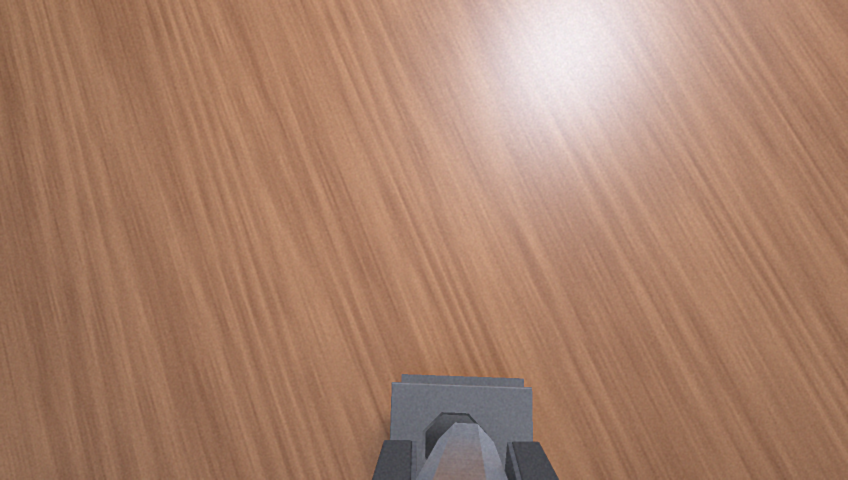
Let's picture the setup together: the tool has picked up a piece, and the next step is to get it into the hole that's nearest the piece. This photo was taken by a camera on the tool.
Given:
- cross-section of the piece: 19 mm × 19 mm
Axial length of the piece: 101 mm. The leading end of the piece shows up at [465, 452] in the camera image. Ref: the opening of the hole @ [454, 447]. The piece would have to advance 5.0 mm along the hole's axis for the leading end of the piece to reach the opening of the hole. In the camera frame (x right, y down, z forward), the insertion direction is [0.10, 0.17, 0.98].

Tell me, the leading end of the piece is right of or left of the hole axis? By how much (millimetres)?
right, 4 mm

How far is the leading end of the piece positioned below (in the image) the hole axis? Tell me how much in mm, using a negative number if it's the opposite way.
0

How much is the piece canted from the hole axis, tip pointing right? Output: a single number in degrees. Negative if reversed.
0

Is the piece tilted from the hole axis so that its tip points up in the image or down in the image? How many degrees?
down, 7°
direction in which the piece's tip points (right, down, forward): [0.10, 0.29, 0.95]
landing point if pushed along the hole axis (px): [466, 448]
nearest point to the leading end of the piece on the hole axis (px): [454, 451]
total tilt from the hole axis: 7°
